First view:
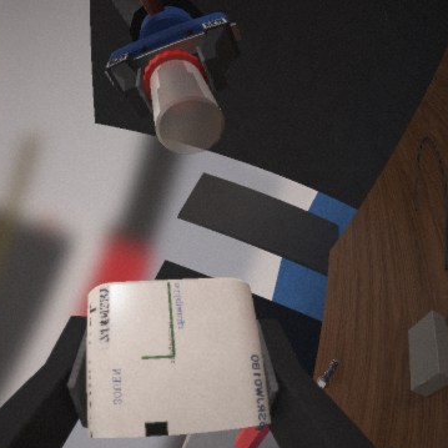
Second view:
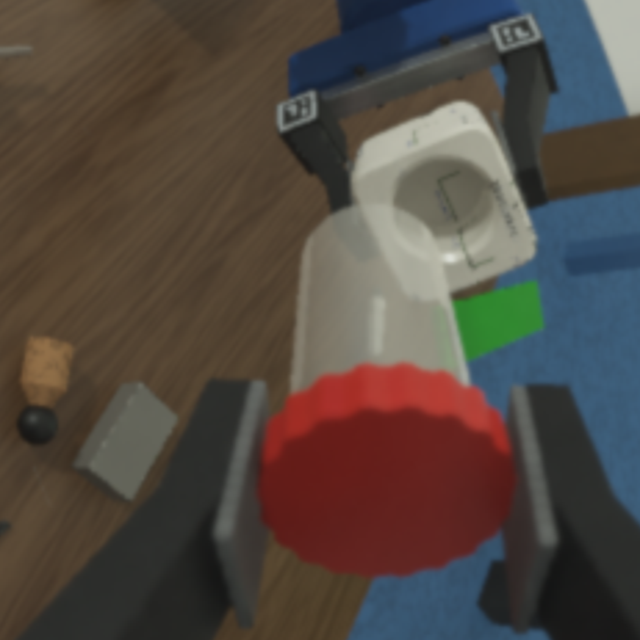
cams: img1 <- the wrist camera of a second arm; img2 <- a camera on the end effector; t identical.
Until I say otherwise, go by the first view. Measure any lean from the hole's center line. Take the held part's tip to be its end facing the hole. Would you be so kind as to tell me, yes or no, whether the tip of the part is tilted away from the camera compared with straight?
No

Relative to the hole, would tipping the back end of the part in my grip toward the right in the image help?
Yes

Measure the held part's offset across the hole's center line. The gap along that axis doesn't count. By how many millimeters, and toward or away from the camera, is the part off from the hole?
16.3 mm toward the camera.

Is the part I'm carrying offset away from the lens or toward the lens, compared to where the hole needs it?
It's offset toward the lens.

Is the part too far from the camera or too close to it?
Too close to the camera, by 16.3 mm.

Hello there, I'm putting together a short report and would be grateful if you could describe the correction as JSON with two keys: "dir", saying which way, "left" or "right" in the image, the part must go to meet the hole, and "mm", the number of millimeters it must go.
{"dir": "left", "mm": 15.9}
